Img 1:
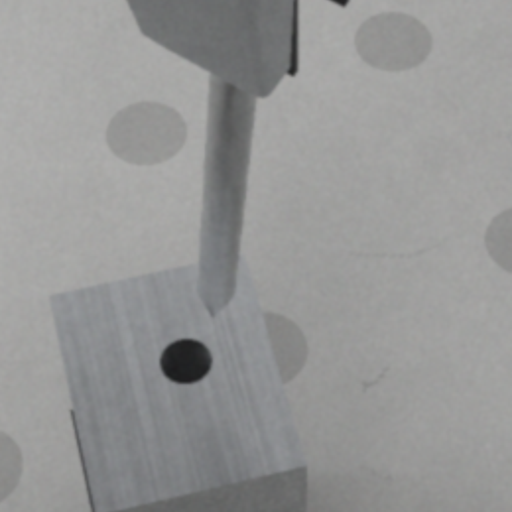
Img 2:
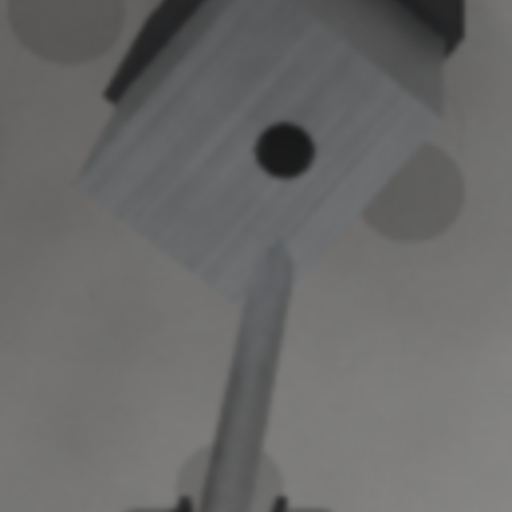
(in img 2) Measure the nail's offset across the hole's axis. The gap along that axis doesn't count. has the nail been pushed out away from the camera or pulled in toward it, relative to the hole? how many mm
pushed out away from the camera, 3 mm
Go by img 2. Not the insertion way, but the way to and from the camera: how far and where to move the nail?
3 mm closer to the camera
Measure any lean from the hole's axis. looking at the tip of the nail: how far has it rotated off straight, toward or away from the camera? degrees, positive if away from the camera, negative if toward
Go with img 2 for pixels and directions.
-7.0°
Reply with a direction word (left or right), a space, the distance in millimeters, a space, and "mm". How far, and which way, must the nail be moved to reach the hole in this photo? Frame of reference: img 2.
left 1 mm
